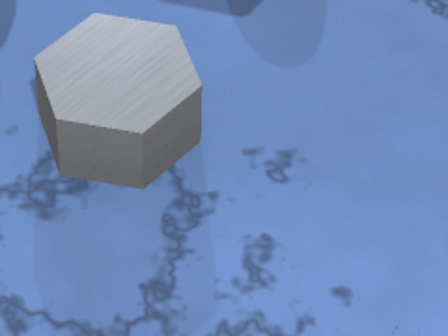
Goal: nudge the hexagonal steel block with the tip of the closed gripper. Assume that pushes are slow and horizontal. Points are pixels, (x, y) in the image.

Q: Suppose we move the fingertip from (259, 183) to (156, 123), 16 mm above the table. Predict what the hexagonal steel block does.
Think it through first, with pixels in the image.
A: In the image, it goes mostly left.
The center of mass is at (118, 99).
The push's line passes through the center of mass.
Pushing left, through the center of mass, slides it with almost no turn.
Answer: It slides along with almost no turn.
